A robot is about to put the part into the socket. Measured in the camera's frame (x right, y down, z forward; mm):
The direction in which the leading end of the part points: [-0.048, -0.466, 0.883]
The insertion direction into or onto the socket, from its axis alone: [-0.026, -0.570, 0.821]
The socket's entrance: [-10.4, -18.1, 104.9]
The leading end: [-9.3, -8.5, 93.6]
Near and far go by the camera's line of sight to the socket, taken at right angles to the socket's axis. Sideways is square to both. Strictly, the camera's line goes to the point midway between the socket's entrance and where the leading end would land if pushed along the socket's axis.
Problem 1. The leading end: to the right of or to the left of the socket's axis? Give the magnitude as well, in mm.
1.0 mm right

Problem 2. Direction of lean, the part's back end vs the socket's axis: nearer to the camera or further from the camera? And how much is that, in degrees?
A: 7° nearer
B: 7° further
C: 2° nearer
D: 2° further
A

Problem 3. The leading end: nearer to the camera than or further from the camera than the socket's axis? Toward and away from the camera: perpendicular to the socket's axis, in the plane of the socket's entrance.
Further

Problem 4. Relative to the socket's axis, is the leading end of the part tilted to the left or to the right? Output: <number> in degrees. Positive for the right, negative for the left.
0
